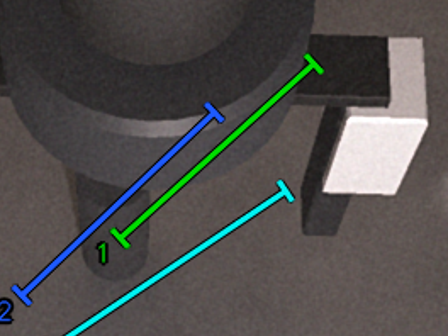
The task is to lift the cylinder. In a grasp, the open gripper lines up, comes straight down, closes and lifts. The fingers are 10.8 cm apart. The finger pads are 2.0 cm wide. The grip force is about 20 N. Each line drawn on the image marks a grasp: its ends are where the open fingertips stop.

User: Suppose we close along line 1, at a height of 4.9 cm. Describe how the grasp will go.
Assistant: A finger hits the cylinder on the way in.
